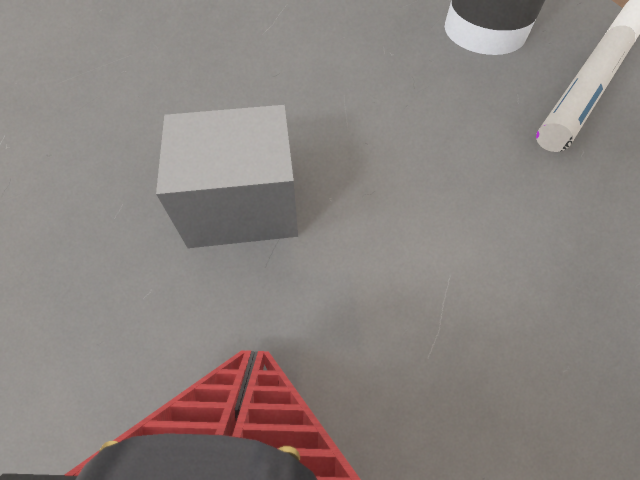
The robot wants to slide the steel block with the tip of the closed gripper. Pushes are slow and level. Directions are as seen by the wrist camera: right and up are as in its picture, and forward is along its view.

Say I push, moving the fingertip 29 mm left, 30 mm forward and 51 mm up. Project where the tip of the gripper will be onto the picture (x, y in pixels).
(198, 215)

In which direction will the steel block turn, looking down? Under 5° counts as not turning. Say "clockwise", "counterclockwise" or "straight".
clockwise
